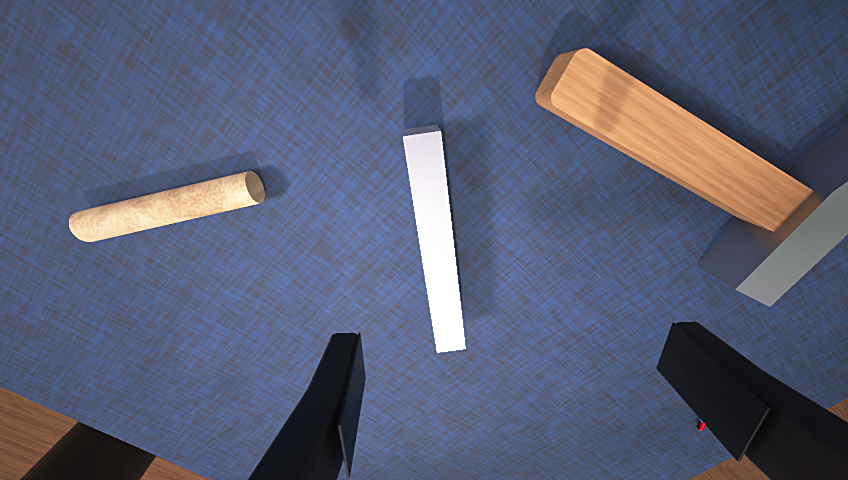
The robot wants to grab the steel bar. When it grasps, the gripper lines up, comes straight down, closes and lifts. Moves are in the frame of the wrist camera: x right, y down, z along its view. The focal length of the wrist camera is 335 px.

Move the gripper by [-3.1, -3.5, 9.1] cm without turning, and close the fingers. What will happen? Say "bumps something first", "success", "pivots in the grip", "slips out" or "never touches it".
success
